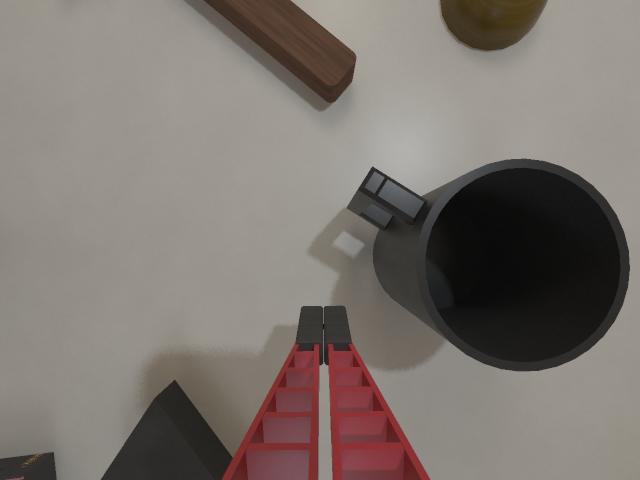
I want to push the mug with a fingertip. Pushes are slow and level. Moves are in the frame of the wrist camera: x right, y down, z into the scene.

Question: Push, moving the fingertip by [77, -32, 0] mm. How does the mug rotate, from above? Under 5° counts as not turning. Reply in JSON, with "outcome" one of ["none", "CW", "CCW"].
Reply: {"outcome": "none"}

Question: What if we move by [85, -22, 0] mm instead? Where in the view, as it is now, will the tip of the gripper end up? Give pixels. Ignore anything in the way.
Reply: [501, 268]

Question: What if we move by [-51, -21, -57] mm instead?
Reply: [144, 292]

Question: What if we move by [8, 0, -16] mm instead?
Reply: [343, 325]

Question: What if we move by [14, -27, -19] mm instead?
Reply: [358, 262]
